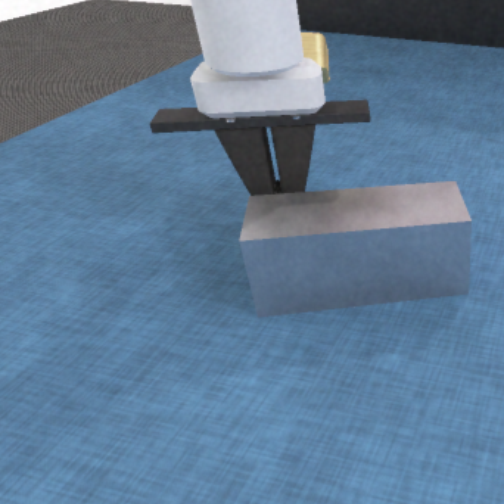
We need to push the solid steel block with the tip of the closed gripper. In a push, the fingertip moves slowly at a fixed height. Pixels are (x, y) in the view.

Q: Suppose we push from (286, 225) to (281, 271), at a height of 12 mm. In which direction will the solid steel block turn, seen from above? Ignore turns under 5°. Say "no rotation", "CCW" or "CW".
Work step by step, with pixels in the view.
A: In the view, it goes mostly down.
The center of mass is at (361, 246). Projected to the push's height, it's at (363, 263).
The push's line passes left of the center of mass.
Pushing down, left of the center of mass, turns it counterclockwise.
Answer: CCW
